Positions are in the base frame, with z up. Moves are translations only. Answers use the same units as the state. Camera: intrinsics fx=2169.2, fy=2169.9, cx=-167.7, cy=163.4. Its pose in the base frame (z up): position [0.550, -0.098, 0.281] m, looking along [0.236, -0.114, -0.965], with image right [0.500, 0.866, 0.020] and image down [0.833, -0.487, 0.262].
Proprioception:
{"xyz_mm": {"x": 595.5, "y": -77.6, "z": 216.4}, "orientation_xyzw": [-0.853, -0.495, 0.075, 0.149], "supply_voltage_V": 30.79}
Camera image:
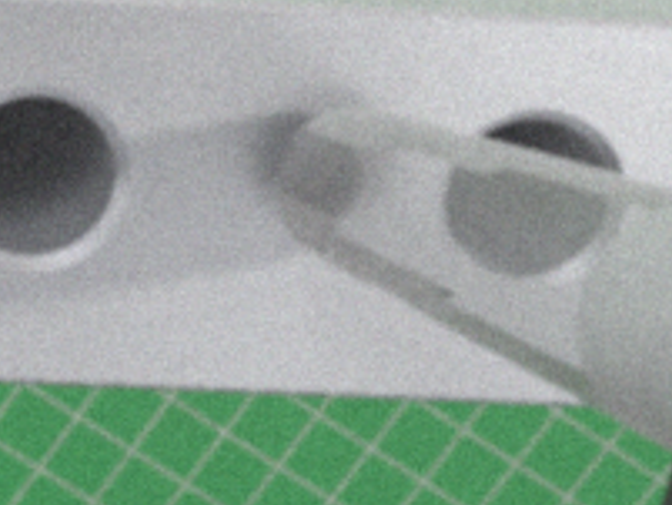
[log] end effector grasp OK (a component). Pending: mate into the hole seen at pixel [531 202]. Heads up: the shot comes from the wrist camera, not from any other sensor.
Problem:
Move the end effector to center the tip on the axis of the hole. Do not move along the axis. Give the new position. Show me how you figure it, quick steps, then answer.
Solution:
Now at {"x": 595.5, "y": -77.6, "z": 216.4}
Move by {"x": 8.8, "y": 10.7, "z": 0.0}
x: 595.5 + 8.8 = 604.3
y: -77.6 + 10.7 = -66.9
z: 216.4 + 0.0 = 216.4
So: {"x": 604.3, "y": -66.9, "z": 216.4}
